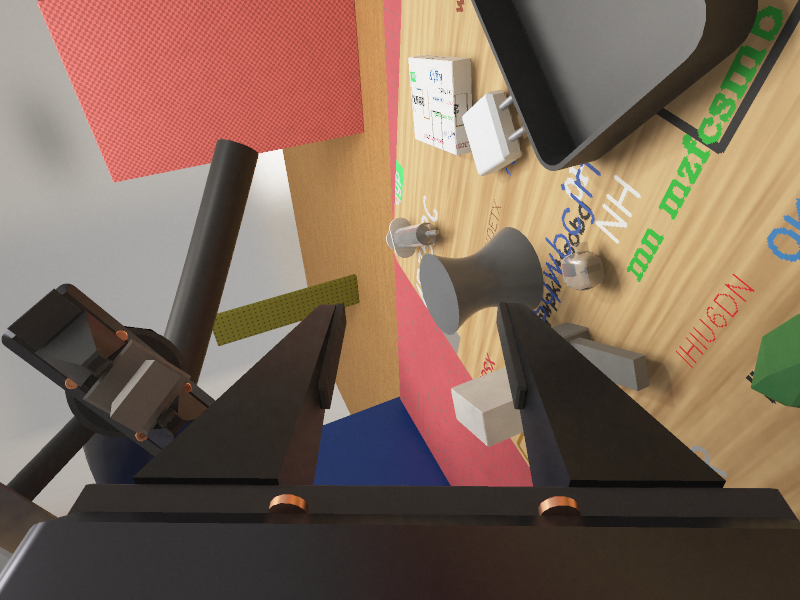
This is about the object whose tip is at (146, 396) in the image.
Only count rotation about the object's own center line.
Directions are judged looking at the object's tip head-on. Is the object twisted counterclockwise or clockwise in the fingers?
counterclockwise
